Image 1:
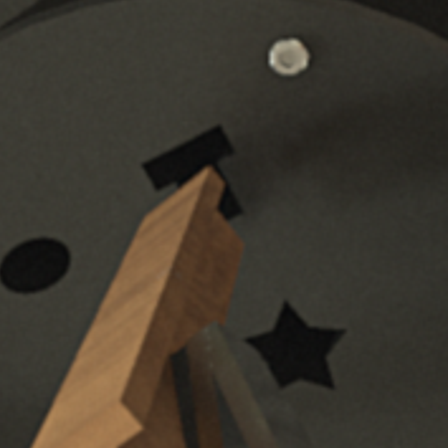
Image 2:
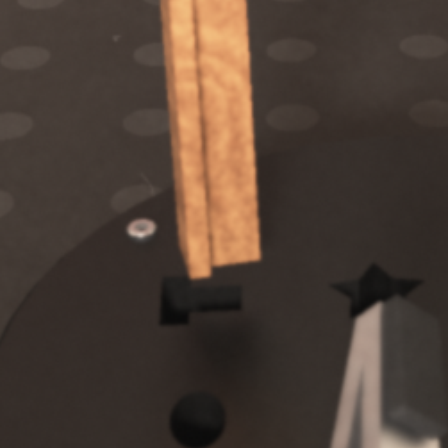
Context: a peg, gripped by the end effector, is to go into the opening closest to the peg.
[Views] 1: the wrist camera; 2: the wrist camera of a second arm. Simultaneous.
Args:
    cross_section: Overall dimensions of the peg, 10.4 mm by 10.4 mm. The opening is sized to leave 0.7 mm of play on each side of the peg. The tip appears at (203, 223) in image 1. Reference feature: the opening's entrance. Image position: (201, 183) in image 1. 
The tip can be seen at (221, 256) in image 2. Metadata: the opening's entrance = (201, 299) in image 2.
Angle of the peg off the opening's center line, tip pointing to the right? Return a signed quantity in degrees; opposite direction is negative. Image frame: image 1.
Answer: -6
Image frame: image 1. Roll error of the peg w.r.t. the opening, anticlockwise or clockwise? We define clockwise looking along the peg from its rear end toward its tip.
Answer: anticlockwise
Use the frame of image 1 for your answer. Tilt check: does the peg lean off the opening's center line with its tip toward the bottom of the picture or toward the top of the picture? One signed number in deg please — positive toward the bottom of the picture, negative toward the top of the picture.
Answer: 5
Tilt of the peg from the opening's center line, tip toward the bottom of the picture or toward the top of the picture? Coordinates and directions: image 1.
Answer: down
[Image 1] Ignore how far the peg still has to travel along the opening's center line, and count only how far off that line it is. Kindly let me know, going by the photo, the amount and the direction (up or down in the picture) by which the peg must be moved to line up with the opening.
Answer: Up, 2.6 mm
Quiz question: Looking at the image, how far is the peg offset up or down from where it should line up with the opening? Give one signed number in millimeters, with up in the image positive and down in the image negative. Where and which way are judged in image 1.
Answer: -2.6 mm
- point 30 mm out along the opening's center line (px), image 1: (146, 264)
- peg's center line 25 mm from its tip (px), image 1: (182, 282)
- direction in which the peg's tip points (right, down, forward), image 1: [0.26, -0.36, 0.90]
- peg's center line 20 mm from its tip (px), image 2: (212, 128)
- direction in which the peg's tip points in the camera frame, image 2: [0.03, 0.89, 0.45]
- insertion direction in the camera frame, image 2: [0.02, 0.83, 0.56]
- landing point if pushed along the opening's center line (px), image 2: (223, 297)
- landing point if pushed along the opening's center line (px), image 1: (215, 205)
